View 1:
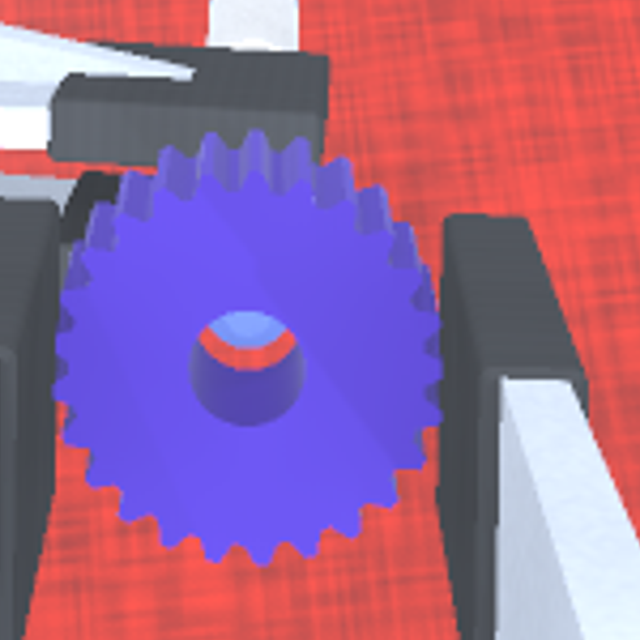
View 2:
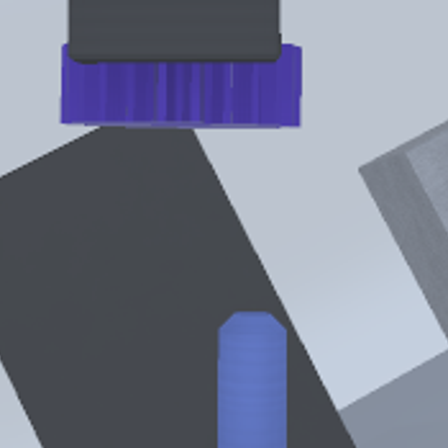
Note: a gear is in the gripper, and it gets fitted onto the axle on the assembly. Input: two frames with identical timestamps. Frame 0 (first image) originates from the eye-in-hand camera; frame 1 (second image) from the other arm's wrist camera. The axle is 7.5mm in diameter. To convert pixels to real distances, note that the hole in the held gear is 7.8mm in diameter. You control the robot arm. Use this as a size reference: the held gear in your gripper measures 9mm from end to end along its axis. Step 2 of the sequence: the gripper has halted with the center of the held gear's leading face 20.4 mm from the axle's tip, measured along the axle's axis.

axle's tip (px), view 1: (247, 312)
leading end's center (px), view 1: (247, 315)
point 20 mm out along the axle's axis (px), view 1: (245, 427)
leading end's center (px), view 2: (181, 125)
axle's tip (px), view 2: (253, 313)
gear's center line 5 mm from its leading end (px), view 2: (181, 80)
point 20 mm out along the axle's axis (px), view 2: (255, 130)
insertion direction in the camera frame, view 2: [-0.01, 1.00, -0.09]
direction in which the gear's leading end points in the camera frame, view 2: [-0.01, 1.00, -0.09]
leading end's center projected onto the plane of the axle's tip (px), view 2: (178, 311)
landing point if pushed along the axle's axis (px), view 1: (250, 212)
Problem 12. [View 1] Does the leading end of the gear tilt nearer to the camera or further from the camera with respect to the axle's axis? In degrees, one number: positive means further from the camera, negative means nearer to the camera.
0
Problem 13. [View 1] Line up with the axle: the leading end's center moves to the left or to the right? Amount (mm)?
0.0 mm
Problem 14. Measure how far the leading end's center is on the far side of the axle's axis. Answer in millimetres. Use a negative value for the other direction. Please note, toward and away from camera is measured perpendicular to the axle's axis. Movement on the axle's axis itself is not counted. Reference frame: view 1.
-8.3
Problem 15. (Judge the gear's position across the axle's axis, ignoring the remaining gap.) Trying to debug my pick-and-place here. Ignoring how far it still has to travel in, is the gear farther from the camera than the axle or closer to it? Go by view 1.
Closer
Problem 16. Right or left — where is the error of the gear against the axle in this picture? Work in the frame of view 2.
Left
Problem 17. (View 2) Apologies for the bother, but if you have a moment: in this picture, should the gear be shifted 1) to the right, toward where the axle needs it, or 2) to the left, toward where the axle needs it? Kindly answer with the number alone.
1
